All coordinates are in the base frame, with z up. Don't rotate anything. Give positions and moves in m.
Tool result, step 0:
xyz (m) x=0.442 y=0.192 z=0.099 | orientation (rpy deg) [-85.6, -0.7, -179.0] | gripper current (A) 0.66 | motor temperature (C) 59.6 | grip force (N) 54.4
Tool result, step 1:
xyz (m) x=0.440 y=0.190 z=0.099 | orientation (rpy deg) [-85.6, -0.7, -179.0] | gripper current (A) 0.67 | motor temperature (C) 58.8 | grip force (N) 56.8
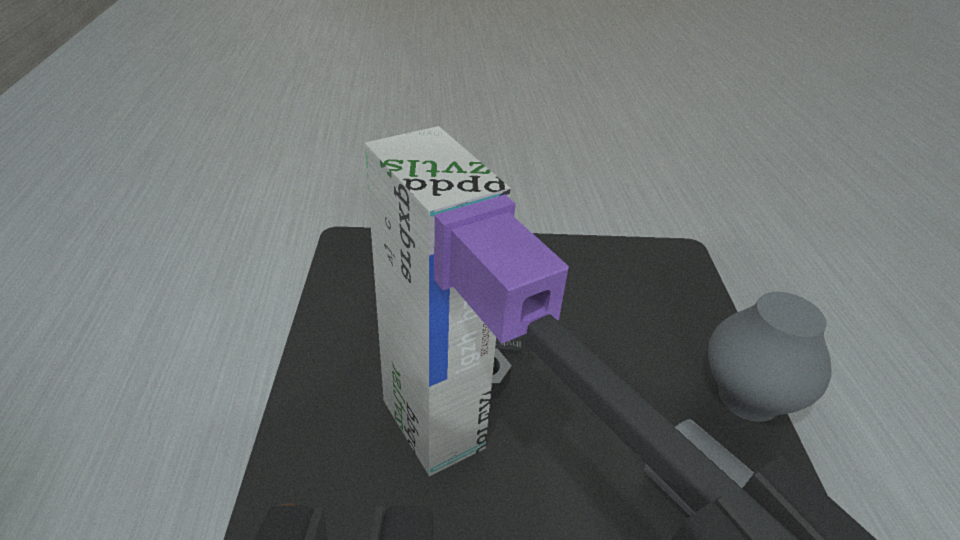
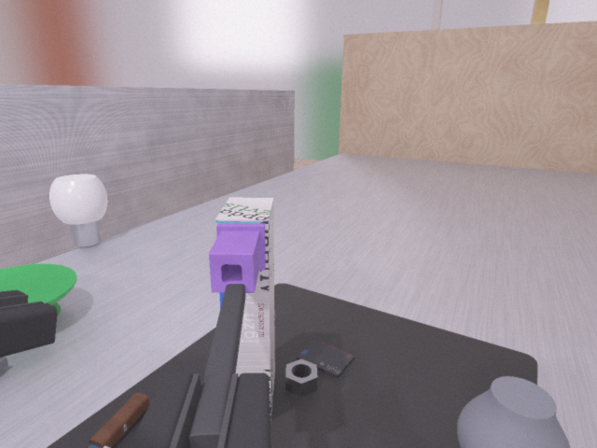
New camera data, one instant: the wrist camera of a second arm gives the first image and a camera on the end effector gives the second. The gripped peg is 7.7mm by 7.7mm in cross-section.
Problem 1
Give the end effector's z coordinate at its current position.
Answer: 0.099

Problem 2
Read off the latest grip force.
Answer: 56.8 N

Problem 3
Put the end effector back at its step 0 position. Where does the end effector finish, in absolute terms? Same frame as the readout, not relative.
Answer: x=0.442 y=0.192 z=0.099
